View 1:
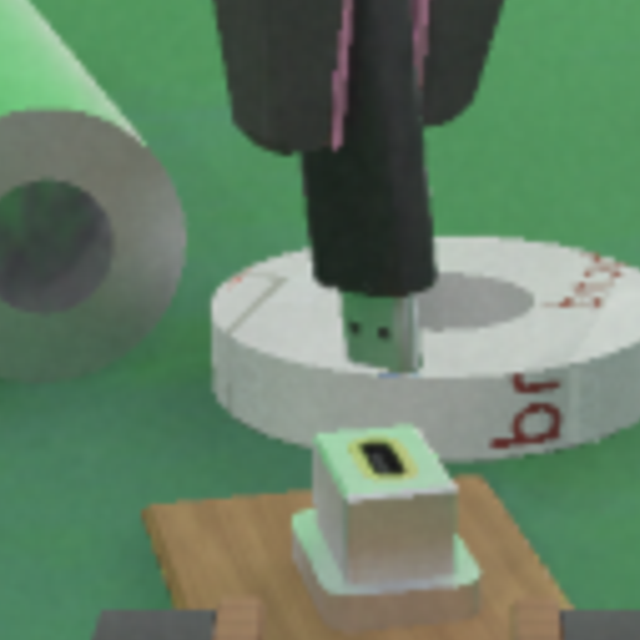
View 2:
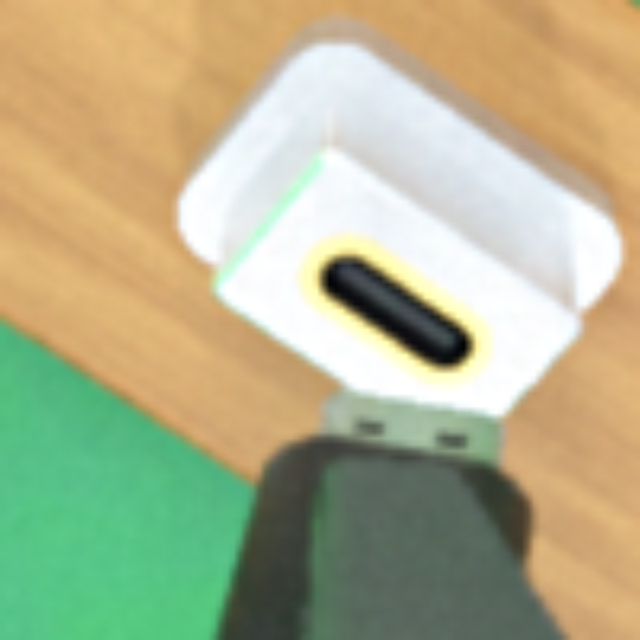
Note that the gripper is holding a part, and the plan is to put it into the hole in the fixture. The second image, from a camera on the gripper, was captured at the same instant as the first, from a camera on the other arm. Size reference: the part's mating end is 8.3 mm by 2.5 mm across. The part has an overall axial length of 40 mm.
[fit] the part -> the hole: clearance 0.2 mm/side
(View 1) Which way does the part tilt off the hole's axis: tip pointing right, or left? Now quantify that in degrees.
Right, 5°
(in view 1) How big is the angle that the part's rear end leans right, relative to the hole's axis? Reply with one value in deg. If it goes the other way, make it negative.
-5
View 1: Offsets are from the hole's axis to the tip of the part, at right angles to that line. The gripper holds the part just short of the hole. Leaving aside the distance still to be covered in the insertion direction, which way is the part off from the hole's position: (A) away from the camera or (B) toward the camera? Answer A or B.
B
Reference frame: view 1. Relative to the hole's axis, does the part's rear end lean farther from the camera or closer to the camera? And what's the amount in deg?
Farther, 3°
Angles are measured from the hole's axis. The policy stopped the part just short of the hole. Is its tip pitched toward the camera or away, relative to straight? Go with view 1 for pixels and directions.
Its tip is pitched toward the camera.
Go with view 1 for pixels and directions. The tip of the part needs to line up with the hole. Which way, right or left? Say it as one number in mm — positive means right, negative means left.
-0.3
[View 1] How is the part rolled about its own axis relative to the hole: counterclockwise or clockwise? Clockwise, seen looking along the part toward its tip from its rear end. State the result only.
Counterclockwise
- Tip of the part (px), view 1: (384, 365)
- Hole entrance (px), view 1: (382, 459)
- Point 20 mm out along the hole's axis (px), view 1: (380, 230)
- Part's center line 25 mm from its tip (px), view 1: (352, 66)
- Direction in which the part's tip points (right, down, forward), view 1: [0.10, 0.94, 0.32]
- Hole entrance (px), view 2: (396, 312)
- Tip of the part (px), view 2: (415, 419)
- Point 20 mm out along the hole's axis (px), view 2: (388, 535)
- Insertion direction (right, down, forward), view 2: [0.10, -0.55, 0.83]
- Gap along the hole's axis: 8.8 mm
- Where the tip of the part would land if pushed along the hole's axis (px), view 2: (417, 326)
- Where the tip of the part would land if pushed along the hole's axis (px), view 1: (385, 464)
